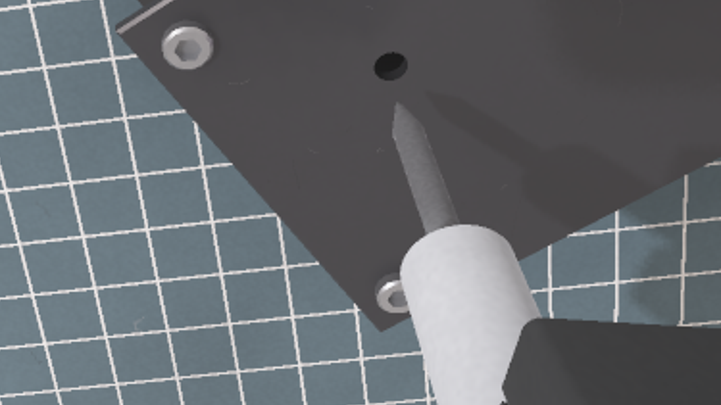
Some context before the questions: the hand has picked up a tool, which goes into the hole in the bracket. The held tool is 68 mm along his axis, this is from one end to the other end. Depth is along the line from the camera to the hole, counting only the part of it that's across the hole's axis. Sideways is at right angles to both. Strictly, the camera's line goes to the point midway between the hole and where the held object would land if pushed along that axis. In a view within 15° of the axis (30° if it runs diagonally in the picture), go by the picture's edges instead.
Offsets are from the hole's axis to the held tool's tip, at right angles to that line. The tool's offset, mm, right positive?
-1 mm
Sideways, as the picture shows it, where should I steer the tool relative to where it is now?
Further right
